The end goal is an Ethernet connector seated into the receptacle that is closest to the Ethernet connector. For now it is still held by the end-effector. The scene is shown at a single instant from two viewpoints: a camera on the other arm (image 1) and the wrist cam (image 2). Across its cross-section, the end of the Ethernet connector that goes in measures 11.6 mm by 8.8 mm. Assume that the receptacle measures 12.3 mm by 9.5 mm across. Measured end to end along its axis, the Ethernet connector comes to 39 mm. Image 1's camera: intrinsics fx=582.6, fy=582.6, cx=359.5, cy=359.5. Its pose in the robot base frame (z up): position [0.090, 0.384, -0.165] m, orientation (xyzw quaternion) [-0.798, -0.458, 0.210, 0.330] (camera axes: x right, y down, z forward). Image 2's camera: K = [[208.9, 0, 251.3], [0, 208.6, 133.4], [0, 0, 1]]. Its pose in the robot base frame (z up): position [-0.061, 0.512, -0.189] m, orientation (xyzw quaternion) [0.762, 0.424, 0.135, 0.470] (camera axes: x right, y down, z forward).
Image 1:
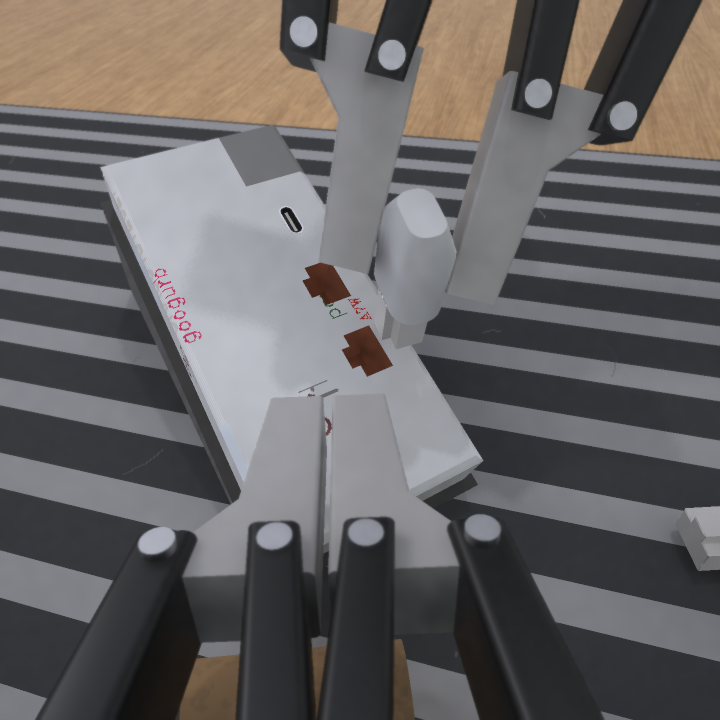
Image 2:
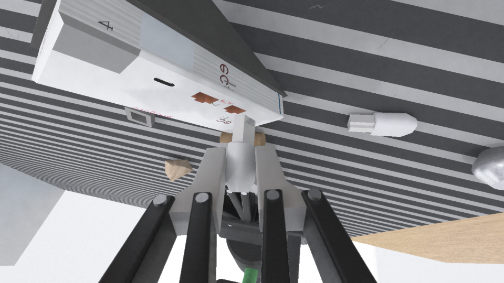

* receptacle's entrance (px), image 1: (368, 350)
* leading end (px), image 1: (399, 325)
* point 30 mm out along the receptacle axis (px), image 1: (392, 279)
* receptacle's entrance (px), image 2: (235, 109)
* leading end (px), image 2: (245, 118)
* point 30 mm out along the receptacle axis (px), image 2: (236, 161)
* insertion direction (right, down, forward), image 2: [-0.04, -0.96, 0.27]
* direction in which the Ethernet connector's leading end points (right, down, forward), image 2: [0.07, -0.97, 0.24]
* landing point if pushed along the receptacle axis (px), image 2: (244, 106)
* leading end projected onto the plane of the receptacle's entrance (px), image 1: (393, 340)

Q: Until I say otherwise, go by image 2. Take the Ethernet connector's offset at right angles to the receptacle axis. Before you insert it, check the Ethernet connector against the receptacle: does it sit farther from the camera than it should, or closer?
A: Closer

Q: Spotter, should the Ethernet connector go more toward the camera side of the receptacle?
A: No

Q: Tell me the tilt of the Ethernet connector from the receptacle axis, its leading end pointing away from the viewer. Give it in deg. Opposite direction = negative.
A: -2

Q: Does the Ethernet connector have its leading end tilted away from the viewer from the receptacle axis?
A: no

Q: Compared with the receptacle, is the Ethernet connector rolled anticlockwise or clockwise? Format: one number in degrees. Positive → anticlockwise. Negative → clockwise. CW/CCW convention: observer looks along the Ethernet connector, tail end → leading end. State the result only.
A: -9

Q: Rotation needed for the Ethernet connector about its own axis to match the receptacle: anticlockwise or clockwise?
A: anticlockwise

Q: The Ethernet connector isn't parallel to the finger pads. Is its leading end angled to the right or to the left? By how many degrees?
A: right, 6 degrees

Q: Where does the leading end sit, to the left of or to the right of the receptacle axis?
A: right

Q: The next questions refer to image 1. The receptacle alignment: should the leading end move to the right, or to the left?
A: left

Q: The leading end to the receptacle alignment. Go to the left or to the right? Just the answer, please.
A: left

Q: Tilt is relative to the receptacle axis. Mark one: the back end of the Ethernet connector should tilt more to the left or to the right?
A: right

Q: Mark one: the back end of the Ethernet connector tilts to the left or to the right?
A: left
